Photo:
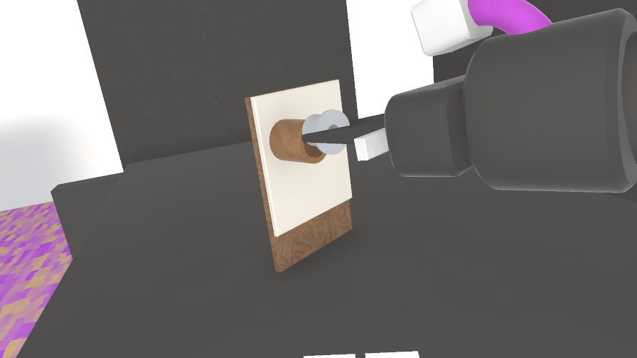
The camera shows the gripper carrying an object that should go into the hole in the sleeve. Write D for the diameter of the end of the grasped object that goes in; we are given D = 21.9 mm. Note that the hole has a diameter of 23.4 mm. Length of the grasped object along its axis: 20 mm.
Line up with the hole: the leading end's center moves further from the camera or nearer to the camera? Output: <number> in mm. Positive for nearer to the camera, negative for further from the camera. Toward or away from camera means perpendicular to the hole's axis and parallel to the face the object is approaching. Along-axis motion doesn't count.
-4.6
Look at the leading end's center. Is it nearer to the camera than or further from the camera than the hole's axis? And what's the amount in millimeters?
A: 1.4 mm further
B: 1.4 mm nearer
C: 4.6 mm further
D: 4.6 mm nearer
D
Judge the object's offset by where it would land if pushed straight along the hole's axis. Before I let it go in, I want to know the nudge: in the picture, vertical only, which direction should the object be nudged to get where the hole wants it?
Down
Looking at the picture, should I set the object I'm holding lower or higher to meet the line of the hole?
lower
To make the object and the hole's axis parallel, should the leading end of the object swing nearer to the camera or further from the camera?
nearer
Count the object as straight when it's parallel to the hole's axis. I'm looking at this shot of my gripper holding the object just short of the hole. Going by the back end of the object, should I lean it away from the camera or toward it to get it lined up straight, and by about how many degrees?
Away from the camera, 9°
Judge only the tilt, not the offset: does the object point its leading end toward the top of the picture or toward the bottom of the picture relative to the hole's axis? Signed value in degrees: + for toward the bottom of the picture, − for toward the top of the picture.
-4
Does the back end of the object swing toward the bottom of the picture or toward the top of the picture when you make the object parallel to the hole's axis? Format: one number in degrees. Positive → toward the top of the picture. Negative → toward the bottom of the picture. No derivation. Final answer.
4
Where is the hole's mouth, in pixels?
(315, 141)
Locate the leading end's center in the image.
(315, 129)
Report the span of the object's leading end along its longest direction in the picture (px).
32
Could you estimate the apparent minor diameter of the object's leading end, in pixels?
25
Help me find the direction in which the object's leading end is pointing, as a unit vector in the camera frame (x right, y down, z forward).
[-0.60, -0.17, 0.78]
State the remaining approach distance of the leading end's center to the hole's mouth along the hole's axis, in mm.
3.7 mm
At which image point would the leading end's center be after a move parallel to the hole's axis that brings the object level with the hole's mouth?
(311, 129)
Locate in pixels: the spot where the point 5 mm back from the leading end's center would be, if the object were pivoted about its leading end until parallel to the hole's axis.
(320, 130)
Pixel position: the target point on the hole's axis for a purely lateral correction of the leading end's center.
(319, 141)
